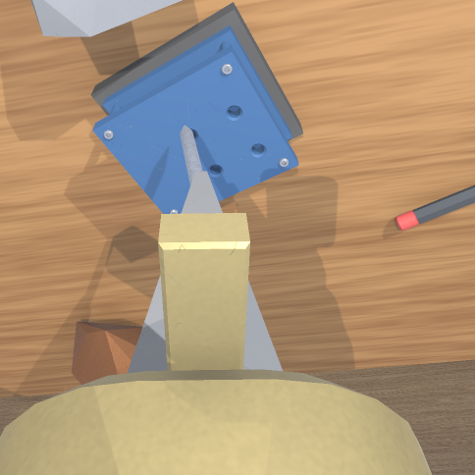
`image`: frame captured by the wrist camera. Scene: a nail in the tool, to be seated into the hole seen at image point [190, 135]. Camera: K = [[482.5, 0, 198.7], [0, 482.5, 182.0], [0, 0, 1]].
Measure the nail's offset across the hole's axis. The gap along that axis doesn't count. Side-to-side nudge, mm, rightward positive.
3.0 mm
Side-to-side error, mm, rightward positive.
-3.0 mm
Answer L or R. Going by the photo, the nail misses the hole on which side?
L
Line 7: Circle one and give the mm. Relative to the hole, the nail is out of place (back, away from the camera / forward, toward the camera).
Forward, toward the camera, 11.7 mm
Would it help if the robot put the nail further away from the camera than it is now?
Yes
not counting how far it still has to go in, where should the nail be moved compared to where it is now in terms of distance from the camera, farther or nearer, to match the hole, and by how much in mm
farther, 11.7 mm
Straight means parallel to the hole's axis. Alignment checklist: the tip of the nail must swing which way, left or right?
right
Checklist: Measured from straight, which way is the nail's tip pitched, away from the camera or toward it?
The tip is pitched 6° away from the camera.
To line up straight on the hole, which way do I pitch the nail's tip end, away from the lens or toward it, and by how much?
Toward the lens, 6°
